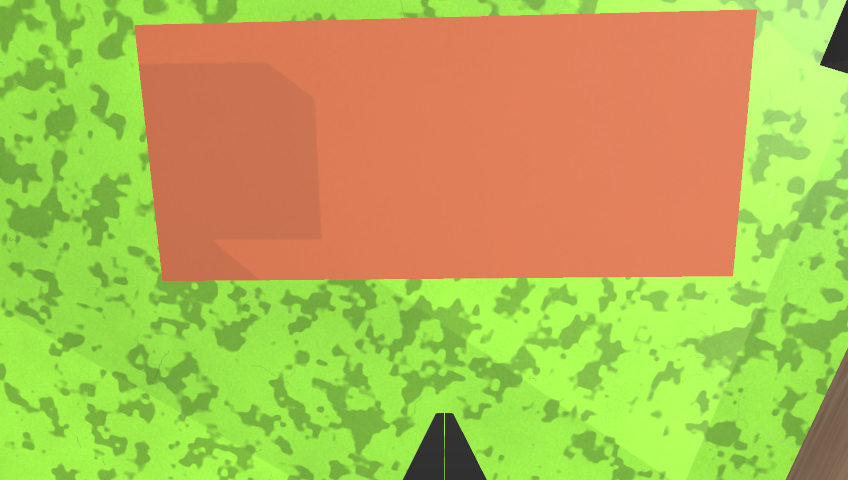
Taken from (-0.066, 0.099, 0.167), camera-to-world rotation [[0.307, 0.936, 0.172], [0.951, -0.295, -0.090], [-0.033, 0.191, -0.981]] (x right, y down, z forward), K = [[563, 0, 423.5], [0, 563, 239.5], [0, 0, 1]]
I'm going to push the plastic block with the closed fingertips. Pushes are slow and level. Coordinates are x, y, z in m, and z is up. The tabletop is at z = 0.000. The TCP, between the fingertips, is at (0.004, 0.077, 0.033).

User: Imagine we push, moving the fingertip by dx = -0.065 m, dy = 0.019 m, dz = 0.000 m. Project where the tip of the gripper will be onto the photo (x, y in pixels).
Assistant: (440, 153)

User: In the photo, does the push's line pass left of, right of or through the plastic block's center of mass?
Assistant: Through it

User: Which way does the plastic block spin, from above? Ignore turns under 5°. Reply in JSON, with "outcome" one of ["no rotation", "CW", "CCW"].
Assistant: {"outcome": "no rotation"}
